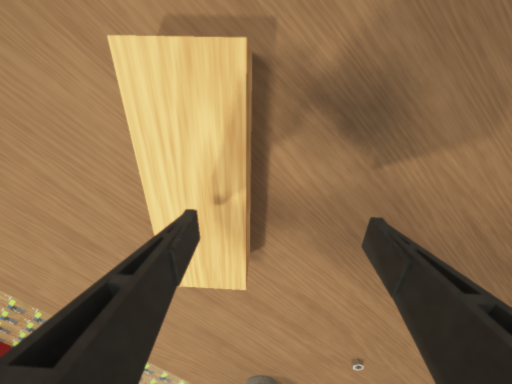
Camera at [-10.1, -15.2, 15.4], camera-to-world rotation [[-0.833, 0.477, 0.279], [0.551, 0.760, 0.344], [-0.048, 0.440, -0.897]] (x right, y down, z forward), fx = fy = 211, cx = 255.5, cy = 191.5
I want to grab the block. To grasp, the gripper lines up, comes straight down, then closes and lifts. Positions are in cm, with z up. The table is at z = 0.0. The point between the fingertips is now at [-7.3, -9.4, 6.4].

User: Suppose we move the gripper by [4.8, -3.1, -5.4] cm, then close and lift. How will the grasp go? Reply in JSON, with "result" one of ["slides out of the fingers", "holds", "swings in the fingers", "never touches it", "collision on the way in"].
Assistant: {"result": "holds"}
